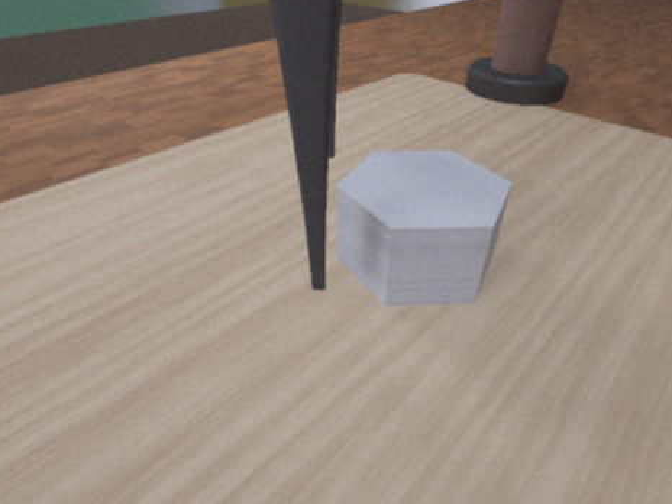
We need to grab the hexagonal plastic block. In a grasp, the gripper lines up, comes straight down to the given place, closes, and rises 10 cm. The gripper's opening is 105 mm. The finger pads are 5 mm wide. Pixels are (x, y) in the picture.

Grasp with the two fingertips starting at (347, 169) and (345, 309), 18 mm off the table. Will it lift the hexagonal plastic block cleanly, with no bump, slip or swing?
No.
